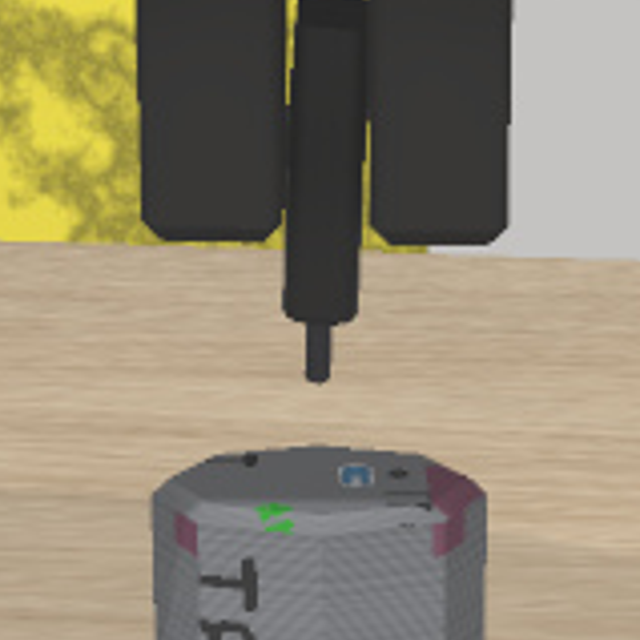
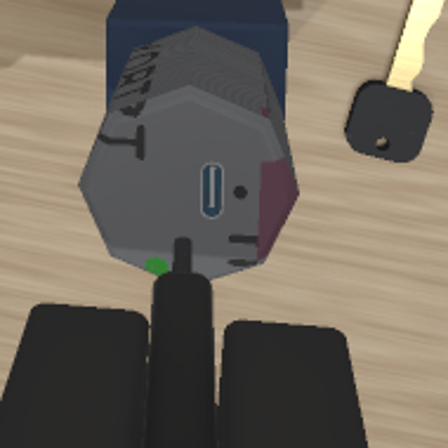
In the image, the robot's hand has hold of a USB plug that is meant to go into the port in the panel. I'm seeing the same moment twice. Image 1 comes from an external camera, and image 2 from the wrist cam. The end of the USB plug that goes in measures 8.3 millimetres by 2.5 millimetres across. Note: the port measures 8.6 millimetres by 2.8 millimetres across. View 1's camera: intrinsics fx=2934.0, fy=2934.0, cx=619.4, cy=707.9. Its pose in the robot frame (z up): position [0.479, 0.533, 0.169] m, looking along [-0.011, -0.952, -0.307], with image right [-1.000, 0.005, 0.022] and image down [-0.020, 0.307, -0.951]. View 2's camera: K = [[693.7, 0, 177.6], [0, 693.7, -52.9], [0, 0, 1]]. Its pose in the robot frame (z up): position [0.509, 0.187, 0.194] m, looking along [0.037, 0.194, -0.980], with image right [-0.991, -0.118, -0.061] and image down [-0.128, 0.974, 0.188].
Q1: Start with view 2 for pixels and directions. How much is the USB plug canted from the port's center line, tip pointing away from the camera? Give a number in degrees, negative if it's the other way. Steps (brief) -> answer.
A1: If it were straight, the USB plug would be seen about 35° from end-on
It's seen about 48° from end-on
Its rear end leans 48 - 35 = 13° away from the camera, so its tip points toward the camera
=> -13
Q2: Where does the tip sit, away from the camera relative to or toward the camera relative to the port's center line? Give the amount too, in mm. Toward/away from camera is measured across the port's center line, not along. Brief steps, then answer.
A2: View 2: tip at (182, 258), port at (212, 190)
View 1: tip at (318, 367), port at (356, 475)
Let g be the gap along the axis, d the offset away from view 2's camera, and s the offset to the right in view 2
s ≈ -3.7 mm
In view 2 it looks 8.7 mm out along the axis: 0.5 g + 0.86 d + 0.03 s = 8.7
In view 1 it looks 10.8 mm out along the axis: 0.97 g - 0.23 d = 10.8
Solving: g = 11.9 mm, d = 3.3 mm
=> away, 3.3 mm
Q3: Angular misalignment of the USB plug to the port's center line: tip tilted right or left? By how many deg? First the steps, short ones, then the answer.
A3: Tip at (182, 258)
20 mm back along its center line: (179, 409)
If it were straight, that would be at (171, 376)
The difference has a component of 9.6 px right
At about 9.39 px/mm, that's 9.6 / 9.39 = 1.0 mm
Its rear end leans asin(1.0 / 20) = 3° that way, so its tip points left
=> left, 3 deg
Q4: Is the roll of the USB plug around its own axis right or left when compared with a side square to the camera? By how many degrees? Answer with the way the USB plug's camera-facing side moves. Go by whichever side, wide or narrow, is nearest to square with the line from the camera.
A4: right, 2 deg
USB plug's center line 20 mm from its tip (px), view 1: (326, 175)
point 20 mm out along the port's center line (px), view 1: (355, 279)
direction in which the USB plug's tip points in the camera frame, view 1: [-0.09, 0.86, 0.51]
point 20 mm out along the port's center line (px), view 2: (209, 278)
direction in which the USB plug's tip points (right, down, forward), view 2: [0.02, -0.41, 0.91]
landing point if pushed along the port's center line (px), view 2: (186, 208)
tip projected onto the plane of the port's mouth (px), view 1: (319, 483)
